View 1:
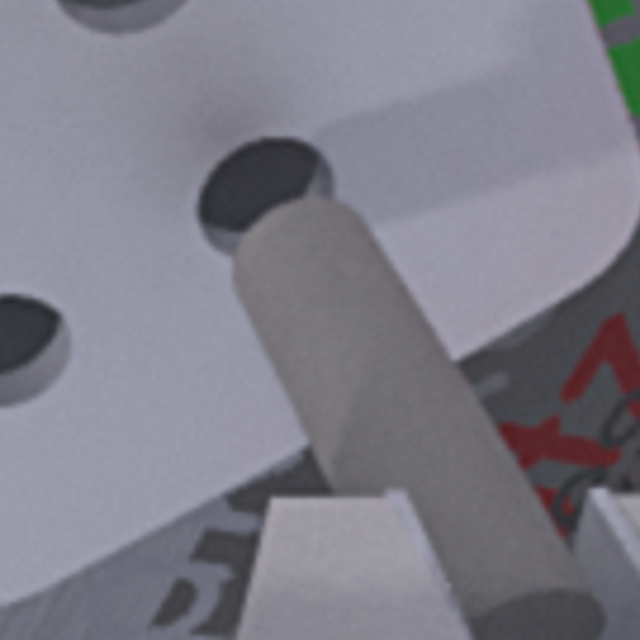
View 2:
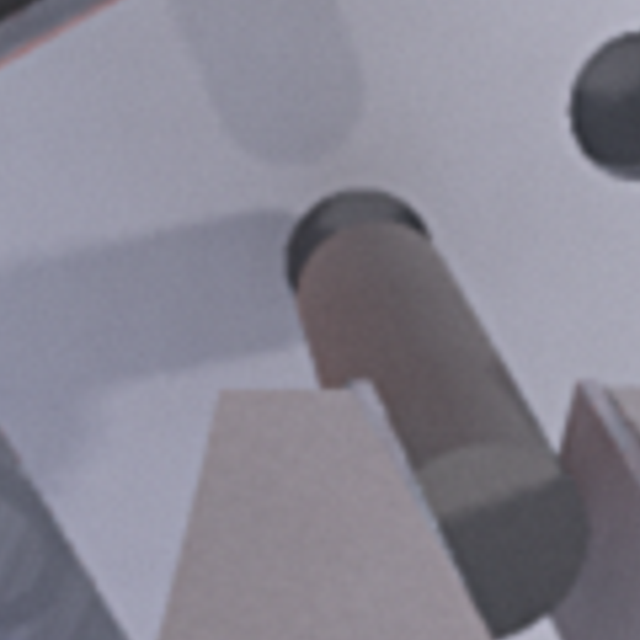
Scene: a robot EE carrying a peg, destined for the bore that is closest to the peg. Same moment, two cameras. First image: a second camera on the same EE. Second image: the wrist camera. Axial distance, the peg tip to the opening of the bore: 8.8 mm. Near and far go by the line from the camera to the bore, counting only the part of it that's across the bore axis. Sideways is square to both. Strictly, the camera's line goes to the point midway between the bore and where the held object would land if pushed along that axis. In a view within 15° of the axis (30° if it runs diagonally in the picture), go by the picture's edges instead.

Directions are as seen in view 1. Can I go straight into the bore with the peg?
Yes. It's lined up and straight, so guide it straight in.
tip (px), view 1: [302, 261]
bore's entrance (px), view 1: [266, 200]
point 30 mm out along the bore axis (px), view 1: [402, 437]
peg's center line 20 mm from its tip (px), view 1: [395, 427]
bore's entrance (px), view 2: [359, 262]
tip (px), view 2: [374, 297]
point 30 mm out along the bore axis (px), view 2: [421, 406]
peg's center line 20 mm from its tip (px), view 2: [418, 397]
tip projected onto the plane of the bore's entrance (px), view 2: [358, 261]
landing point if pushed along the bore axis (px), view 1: [267, 201]
